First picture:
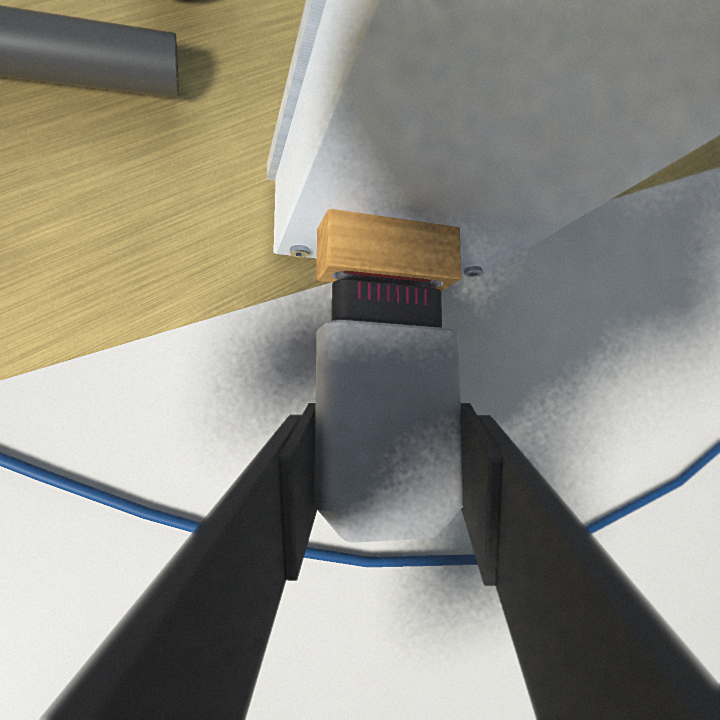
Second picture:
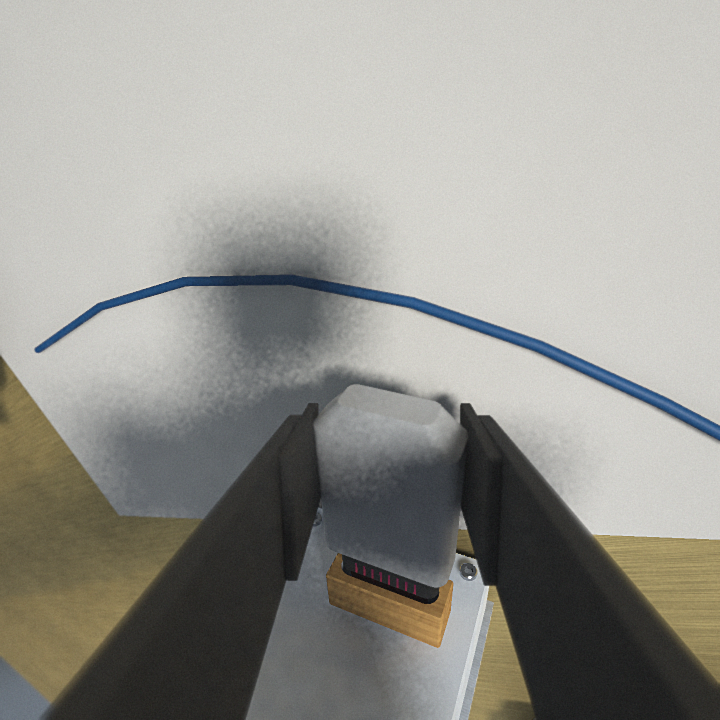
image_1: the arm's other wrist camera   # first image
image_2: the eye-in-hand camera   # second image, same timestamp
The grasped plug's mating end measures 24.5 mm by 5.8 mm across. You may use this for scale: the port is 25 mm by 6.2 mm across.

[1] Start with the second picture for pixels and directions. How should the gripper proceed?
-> It's lined up and straight, so guide it straight in.
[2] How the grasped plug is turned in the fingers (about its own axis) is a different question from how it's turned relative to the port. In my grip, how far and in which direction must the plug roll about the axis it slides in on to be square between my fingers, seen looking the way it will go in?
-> 21° counterclockwise
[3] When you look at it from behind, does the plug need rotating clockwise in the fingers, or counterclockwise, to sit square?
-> counterclockwise
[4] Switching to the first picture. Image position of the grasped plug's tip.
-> (388, 287)
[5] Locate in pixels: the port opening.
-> (388, 280)
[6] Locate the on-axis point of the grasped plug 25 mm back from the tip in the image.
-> (388, 404)
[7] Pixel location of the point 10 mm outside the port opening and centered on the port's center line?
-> (389, 325)
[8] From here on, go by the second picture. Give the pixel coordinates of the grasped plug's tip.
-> (389, 574)
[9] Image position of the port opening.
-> (388, 578)
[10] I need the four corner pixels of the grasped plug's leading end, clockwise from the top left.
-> (349, 548), (441, 581), (434, 602), (339, 566)
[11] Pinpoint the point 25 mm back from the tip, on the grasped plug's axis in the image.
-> (389, 501)
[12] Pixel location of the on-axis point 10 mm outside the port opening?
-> (388, 551)
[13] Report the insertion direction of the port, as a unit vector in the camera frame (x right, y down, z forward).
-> [0.04, 0.85, 0.53]
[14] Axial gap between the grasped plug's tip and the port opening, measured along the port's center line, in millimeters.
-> 2 mm
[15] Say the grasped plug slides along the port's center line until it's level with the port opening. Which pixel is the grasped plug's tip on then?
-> (389, 578)
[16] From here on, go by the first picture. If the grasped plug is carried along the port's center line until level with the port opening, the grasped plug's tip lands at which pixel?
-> (387, 280)
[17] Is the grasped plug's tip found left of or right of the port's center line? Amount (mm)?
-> 0 mm
